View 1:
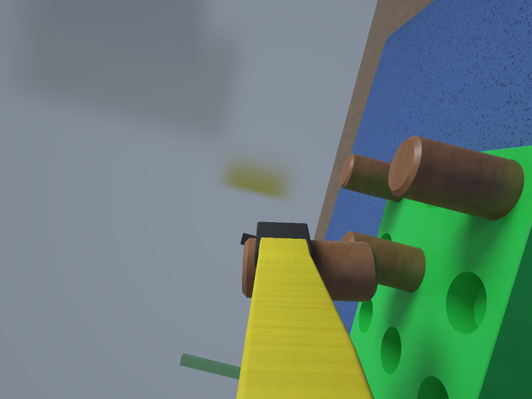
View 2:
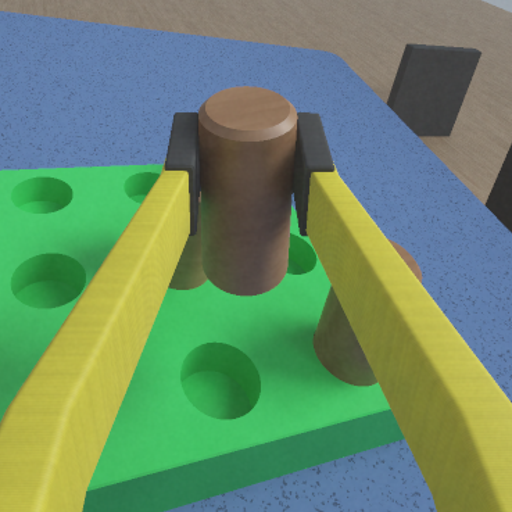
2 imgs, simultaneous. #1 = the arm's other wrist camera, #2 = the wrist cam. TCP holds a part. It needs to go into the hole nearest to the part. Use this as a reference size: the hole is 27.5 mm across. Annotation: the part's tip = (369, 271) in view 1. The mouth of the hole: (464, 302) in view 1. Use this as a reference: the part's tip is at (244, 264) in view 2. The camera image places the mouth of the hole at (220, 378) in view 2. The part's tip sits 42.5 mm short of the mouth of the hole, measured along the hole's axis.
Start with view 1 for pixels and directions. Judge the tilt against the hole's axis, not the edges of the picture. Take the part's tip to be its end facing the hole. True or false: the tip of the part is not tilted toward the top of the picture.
False
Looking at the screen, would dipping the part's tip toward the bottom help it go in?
Yes
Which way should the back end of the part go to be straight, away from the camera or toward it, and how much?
Toward the camera, 2 degrees.
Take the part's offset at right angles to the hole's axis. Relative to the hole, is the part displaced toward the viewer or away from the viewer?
Away from the viewer
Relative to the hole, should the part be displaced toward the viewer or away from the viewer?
Toward the viewer
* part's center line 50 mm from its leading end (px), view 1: (262, 267)
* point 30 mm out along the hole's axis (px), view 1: (399, 285)
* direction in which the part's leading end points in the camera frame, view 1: [1.00, 0.04, 0.00]
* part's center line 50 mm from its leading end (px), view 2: (247, 132)
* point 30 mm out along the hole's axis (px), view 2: (238, 310)
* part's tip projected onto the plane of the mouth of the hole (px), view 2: (219, 361)
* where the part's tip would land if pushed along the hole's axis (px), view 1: (457, 293)
